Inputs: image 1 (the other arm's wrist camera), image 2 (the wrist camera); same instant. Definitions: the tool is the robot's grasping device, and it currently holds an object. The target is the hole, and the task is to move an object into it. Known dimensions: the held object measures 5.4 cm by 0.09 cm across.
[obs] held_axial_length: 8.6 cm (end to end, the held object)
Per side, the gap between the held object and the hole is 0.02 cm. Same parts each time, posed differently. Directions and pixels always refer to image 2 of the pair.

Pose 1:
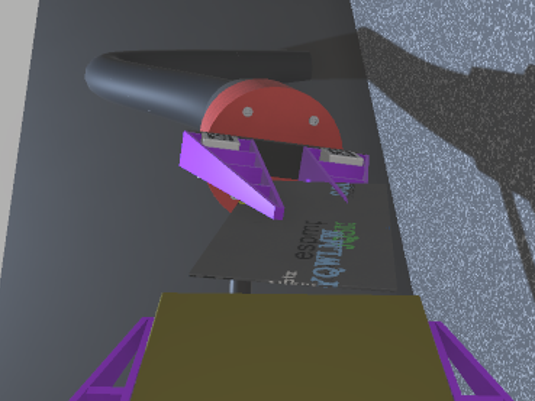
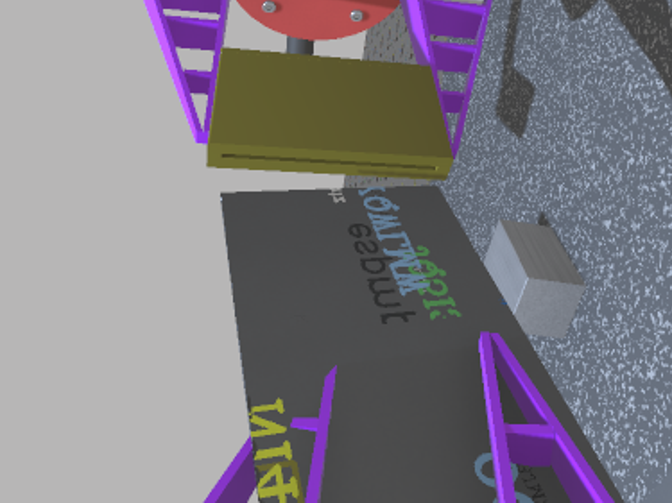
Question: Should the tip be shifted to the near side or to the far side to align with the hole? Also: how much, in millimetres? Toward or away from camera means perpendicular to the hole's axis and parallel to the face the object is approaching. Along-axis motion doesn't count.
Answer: 0 mm
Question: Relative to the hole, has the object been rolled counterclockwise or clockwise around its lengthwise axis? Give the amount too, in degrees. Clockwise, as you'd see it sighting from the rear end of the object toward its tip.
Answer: 1° clockwise

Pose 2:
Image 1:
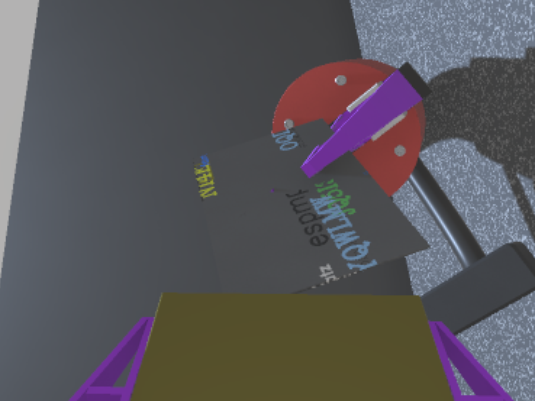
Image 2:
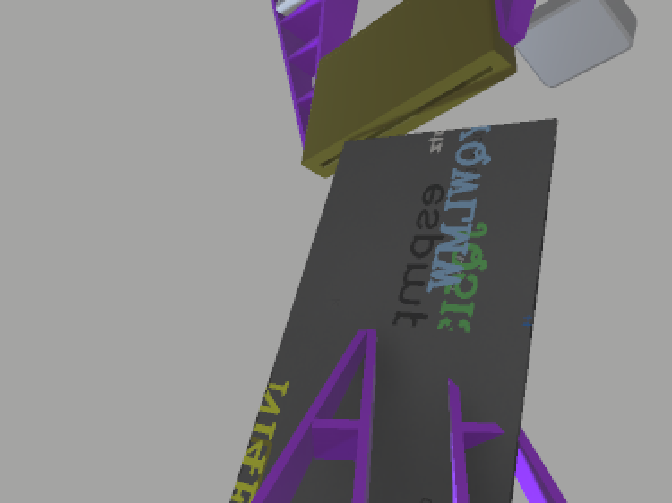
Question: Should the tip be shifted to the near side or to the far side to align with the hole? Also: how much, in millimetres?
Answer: 6 mm to the far side
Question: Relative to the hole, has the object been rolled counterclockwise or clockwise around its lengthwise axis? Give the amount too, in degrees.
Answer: 12° clockwise

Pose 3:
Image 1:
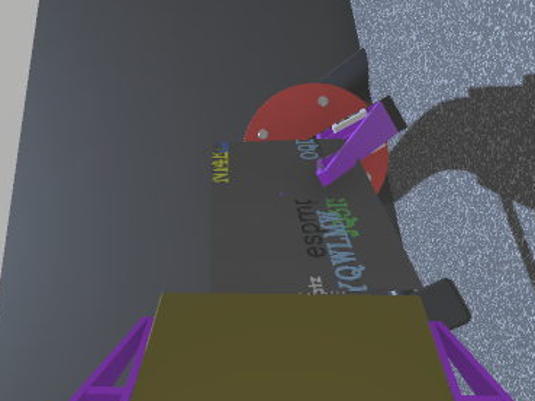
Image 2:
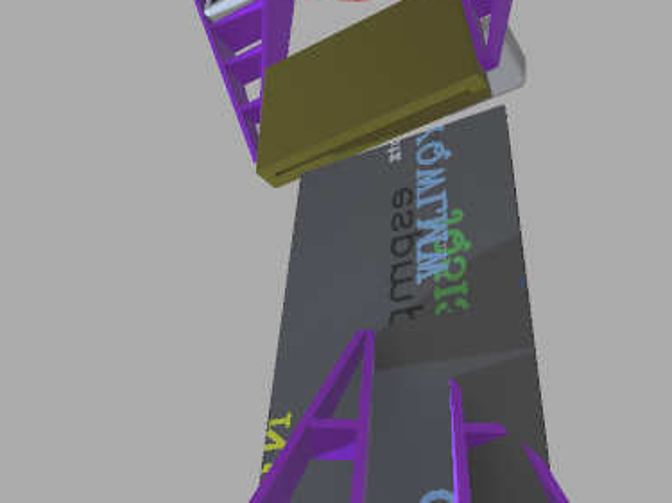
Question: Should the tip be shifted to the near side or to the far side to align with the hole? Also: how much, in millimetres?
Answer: 4 mm to the far side
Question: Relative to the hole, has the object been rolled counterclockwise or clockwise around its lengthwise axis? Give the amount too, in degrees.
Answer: 2° counterclockwise

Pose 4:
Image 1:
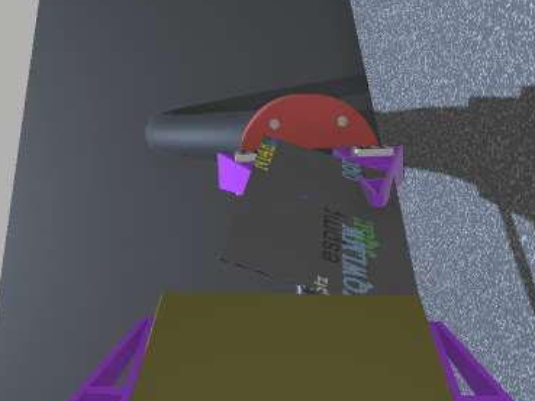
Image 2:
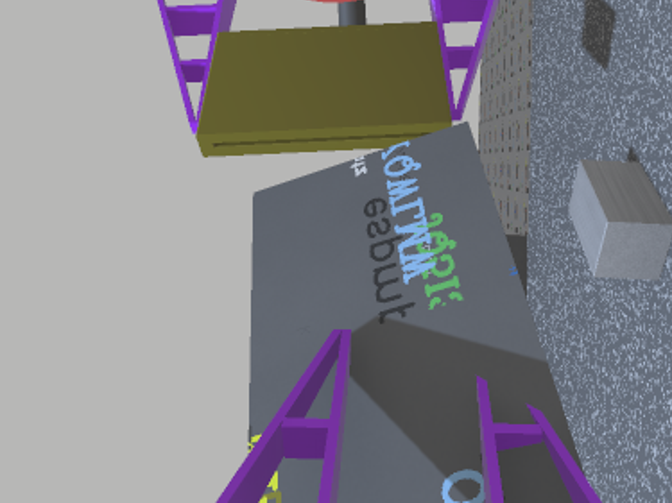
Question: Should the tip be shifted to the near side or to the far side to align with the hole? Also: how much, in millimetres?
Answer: 2 mm to the far side
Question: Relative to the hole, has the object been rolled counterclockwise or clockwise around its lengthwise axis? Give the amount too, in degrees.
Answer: 17° counterclockwise
